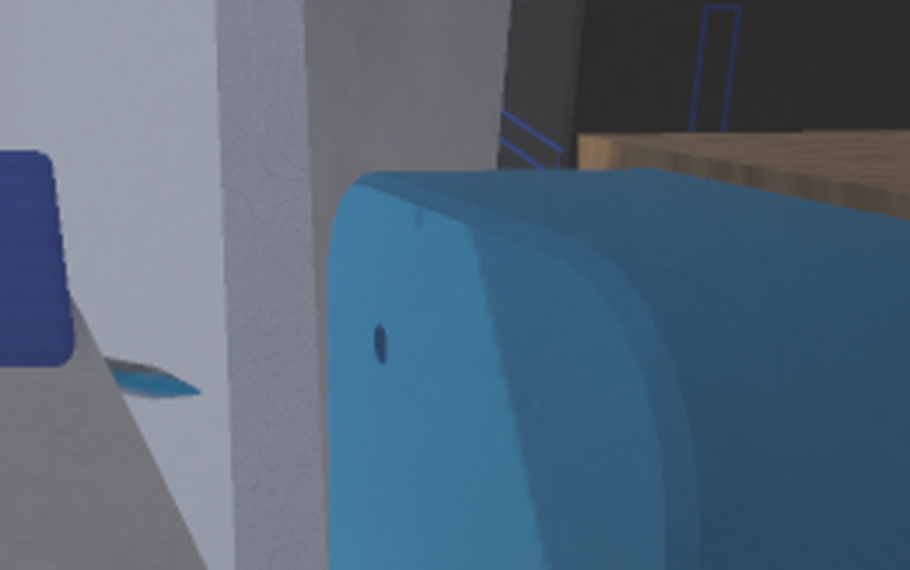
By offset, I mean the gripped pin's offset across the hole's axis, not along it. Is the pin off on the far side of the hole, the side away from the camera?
No

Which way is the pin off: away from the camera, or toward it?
toward

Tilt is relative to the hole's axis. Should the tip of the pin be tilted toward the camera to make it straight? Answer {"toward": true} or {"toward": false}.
{"toward": true}

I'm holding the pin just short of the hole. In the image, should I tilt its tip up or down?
Up

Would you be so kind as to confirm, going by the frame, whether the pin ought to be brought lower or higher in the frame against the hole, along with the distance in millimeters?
Higher, 3 mm

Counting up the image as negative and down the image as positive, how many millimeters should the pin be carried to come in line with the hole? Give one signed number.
-3 mm

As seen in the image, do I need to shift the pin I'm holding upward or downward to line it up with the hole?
upward
